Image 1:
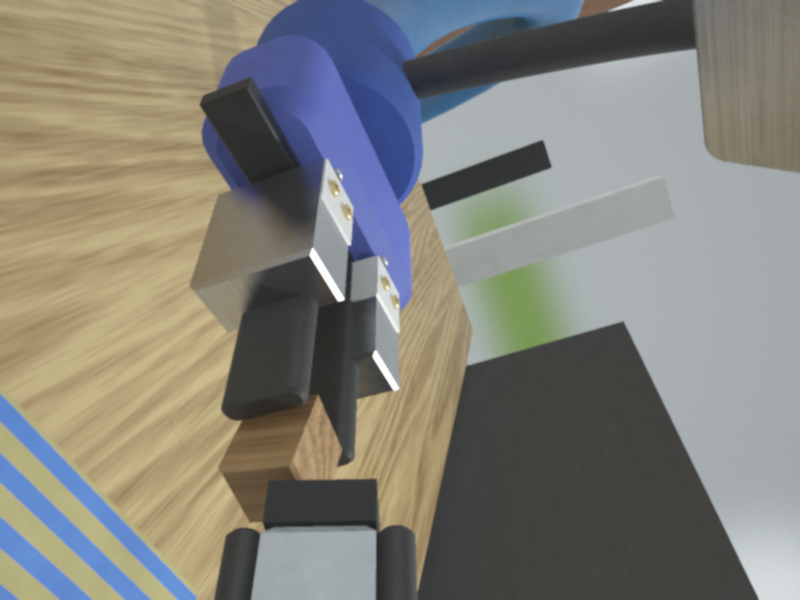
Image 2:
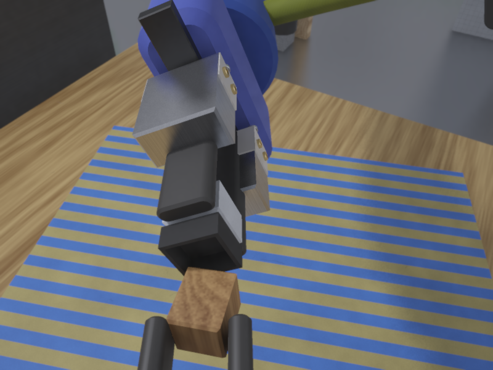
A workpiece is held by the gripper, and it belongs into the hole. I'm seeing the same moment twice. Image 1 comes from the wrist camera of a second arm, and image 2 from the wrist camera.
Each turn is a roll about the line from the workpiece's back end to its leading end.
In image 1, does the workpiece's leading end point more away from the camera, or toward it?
toward

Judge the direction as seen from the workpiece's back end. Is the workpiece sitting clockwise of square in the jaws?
no
